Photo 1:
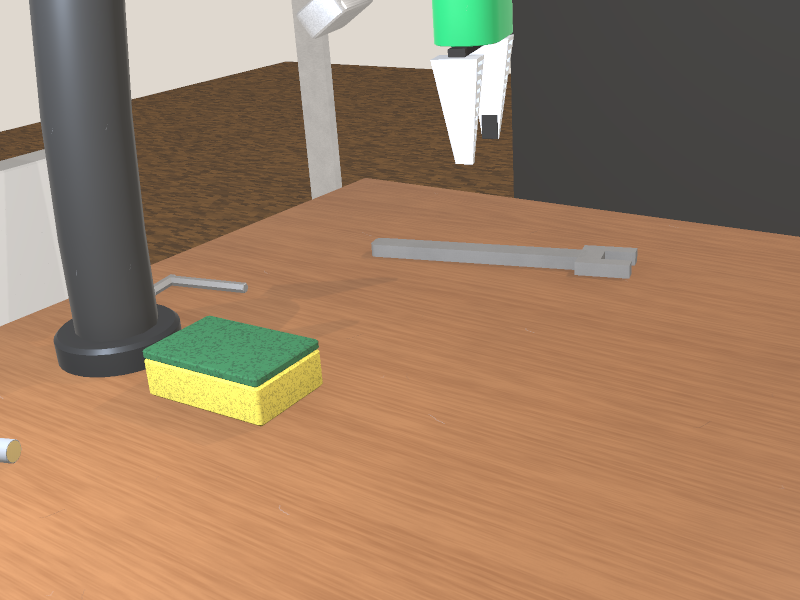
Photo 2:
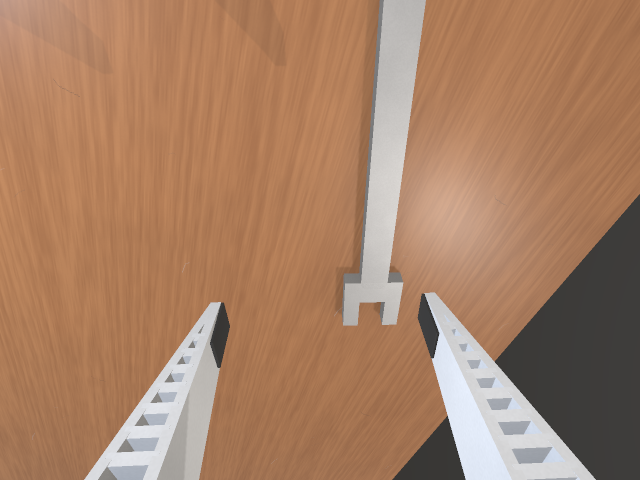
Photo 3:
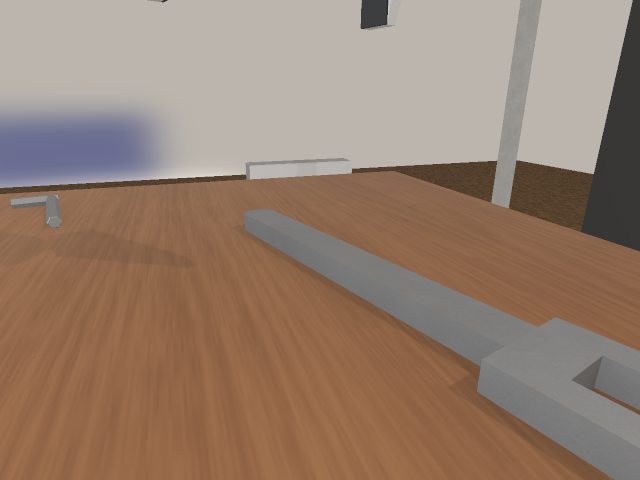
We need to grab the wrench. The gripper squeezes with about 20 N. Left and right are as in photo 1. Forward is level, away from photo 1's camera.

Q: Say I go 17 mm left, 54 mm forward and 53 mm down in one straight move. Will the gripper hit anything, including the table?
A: No.
